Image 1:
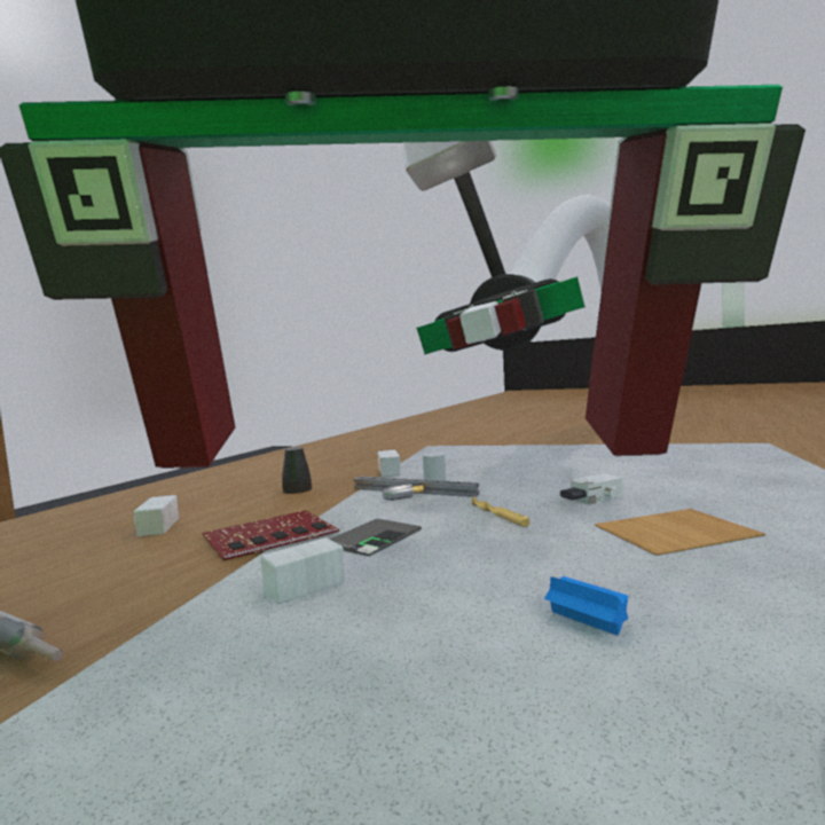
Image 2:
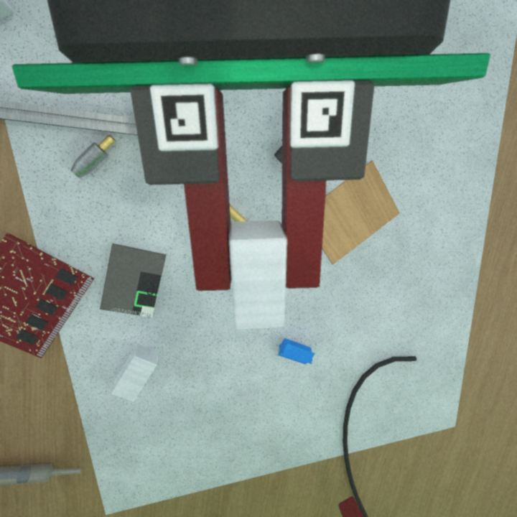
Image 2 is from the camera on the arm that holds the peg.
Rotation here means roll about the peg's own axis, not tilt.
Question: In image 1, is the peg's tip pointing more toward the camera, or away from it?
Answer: Toward
